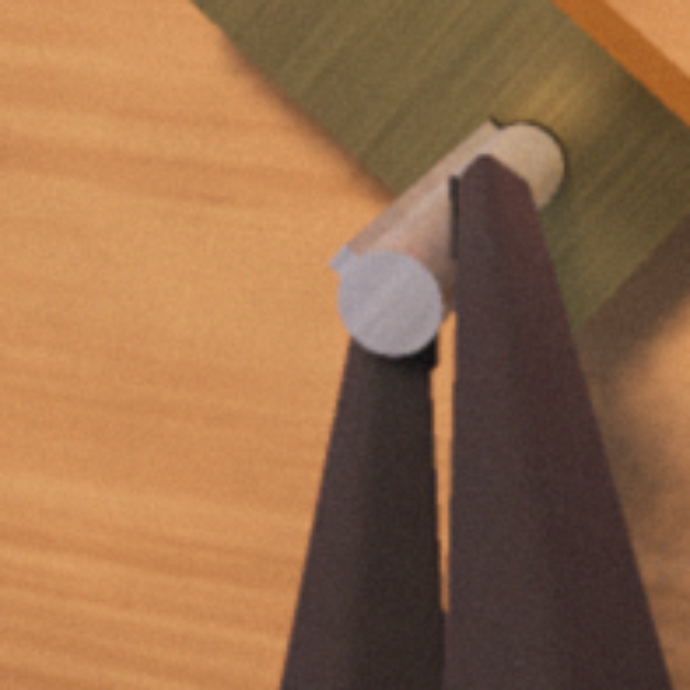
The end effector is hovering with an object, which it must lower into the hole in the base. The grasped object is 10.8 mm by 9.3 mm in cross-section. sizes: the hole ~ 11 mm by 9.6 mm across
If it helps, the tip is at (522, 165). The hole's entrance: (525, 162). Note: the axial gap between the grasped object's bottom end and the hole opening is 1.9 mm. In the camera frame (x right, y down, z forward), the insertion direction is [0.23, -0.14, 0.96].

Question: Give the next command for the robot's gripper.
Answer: It's lined up and straight, so slide it straight in.
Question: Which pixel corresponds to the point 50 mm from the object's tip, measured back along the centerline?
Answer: (398, 293)
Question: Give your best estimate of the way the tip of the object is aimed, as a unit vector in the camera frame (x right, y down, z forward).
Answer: [0.23, -0.14, 0.96]
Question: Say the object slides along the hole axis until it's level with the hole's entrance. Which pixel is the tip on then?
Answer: (526, 161)
